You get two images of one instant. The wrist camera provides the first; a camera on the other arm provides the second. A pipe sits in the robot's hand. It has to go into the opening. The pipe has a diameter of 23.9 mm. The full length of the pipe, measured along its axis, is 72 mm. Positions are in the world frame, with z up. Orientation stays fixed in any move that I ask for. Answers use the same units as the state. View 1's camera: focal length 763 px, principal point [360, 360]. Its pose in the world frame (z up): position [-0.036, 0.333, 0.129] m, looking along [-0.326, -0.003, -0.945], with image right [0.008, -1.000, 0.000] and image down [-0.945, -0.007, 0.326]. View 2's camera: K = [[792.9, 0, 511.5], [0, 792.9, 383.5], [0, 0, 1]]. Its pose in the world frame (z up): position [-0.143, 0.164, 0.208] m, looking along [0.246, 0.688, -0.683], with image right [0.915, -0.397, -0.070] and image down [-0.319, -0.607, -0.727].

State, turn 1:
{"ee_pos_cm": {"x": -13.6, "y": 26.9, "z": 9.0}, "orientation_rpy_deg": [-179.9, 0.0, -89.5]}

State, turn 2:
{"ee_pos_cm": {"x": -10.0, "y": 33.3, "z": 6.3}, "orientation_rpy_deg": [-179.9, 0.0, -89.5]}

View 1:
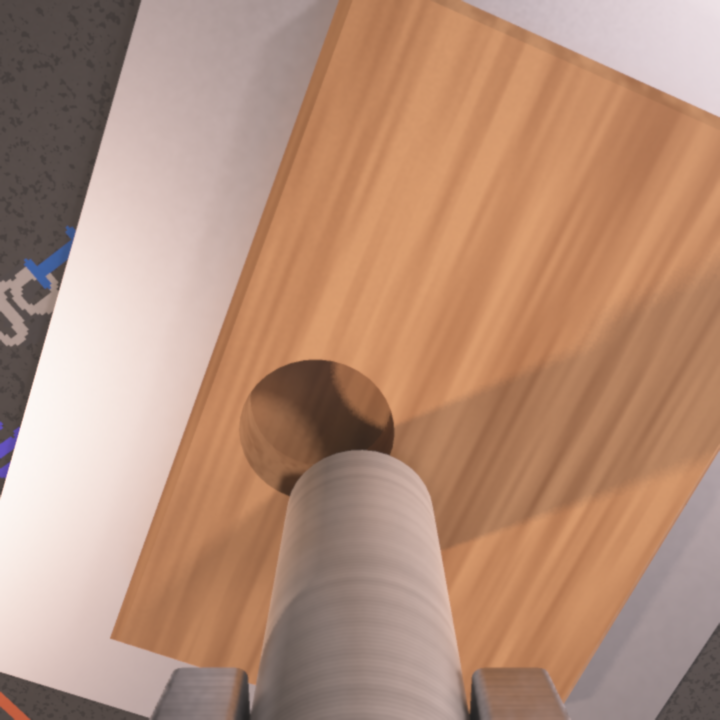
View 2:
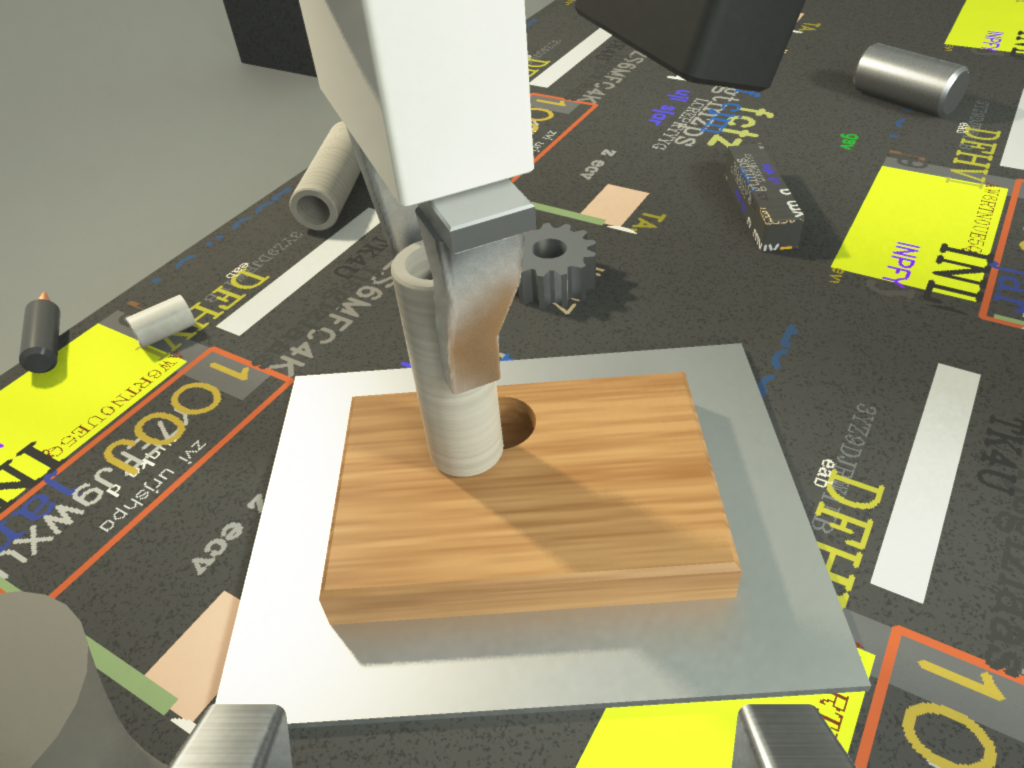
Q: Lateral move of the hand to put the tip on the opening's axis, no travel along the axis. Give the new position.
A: {"x": -8.6, "y": 34.0, "z": 6.3}

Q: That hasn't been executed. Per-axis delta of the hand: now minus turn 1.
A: {"x": 3.6, "y": 6.4, "z": -2.7}
